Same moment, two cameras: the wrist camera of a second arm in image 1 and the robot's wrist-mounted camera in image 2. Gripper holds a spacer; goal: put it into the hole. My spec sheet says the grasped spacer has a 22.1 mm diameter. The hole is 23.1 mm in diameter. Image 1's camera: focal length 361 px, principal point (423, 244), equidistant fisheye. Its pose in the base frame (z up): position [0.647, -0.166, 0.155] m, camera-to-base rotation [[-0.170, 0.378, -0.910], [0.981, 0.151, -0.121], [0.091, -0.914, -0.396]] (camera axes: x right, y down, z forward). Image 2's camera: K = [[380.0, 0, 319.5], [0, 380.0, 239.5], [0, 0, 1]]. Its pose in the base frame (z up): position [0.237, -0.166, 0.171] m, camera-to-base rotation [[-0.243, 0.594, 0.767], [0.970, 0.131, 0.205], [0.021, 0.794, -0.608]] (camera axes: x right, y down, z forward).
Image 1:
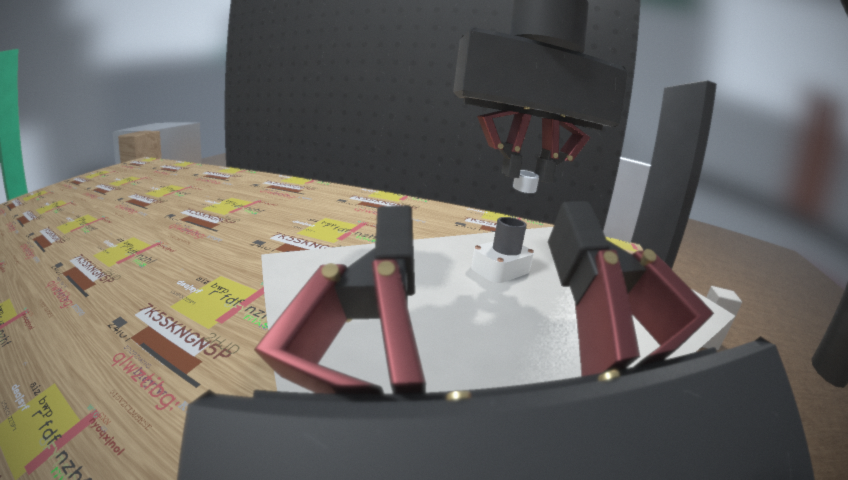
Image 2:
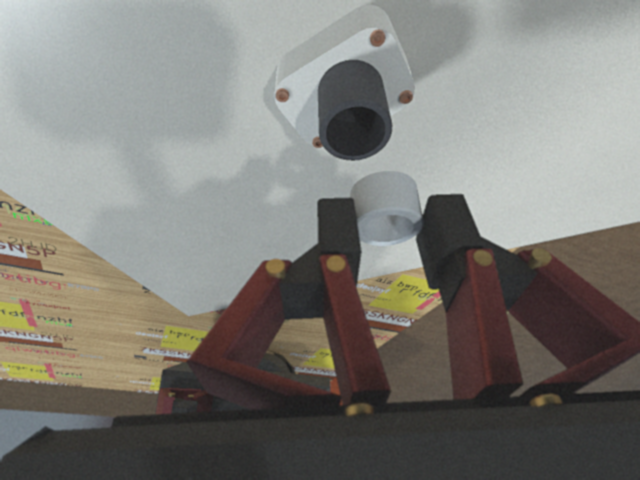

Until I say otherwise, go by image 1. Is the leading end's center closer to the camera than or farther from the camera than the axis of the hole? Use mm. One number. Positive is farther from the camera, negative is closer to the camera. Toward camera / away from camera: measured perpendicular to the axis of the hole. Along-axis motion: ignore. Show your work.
Image 1: leading end at (524, 188), hole at (512, 221)
Image 2: leading end at (383, 193), hole at (355, 132)
Let g be the gap along the axis, d the offset away from image 1's camera, and s the offset to the right in image 1
s ≈ 5.8 mm
In image 1 it looks 32.6 mm out along the axis: 0.95 g + 0.31 d = 32.6
In image 2 it looks 20.5 mm out along the axis: 0.61 g - 0.68 d + 0.41 s = 20.5
Solving: g = 33.3 mm, d = 3.2 mm
So: +3.2
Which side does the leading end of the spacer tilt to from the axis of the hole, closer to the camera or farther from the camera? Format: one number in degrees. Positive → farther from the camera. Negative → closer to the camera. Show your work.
If it were straight, the spacer would be seen about 78° from end-on
It's seen about 72° from end-on
Its back end leans 78 - 72 = 6° closer to the camera, so its leading end points farther from the camera
So: +6
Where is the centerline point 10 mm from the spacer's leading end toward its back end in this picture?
(526, 178)
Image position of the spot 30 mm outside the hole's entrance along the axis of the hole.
(517, 191)
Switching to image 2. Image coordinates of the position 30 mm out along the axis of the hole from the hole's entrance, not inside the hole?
(362, 188)
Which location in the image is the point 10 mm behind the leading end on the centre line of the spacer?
(386, 218)
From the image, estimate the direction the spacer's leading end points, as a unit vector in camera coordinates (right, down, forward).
[-0.02, -0.86, 0.51]
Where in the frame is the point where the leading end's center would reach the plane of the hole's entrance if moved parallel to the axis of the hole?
(372, 131)
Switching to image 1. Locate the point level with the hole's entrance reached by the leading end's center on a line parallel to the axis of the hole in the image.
(518, 222)
